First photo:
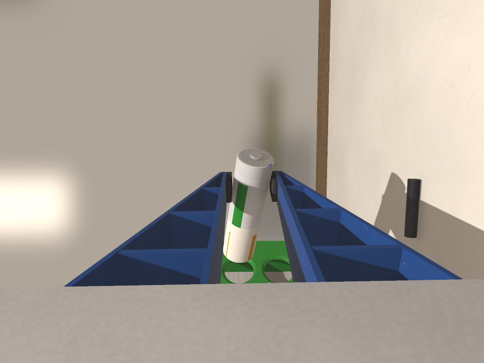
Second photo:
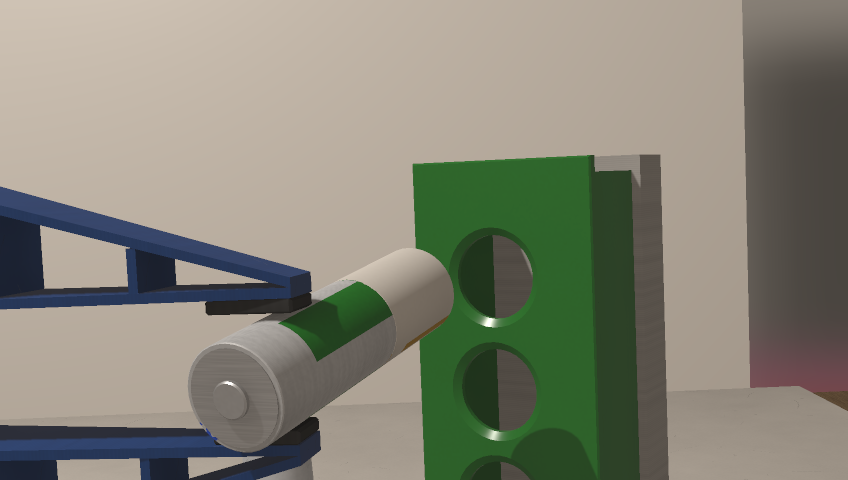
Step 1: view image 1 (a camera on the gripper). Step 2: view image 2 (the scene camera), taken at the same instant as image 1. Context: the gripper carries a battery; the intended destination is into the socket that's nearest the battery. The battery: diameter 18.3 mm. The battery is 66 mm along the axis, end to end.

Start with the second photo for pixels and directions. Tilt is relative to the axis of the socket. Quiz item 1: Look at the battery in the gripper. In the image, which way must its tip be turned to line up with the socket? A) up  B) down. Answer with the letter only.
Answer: B
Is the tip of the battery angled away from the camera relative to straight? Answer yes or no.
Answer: yes
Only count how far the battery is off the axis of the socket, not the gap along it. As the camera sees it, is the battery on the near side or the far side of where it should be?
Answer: the far side
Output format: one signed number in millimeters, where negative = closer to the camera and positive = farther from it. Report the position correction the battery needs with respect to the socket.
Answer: -5.1
